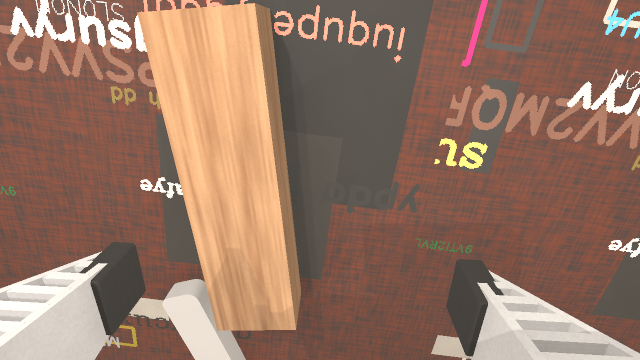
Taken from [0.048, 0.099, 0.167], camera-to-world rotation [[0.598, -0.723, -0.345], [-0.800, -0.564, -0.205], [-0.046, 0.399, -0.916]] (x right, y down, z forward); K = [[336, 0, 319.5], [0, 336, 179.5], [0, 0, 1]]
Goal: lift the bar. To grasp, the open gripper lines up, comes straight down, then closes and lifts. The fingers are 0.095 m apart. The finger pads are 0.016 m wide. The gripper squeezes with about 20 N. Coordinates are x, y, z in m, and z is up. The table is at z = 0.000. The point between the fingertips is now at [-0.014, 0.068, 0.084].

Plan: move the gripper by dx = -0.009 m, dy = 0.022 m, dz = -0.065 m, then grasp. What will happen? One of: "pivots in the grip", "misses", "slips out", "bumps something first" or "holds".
holds

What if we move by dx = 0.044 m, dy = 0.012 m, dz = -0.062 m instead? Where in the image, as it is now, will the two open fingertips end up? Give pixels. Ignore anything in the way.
[235, 94] and [460, 101]

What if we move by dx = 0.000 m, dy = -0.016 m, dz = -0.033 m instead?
[220, 236] and [454, 248]

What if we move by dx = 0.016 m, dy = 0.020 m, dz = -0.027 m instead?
[150, 162] and [418, 173]

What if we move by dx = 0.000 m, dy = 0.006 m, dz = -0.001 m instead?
[126, 255] and [435, 271]

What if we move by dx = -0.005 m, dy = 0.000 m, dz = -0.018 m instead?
[162, 244] and [425, 257]
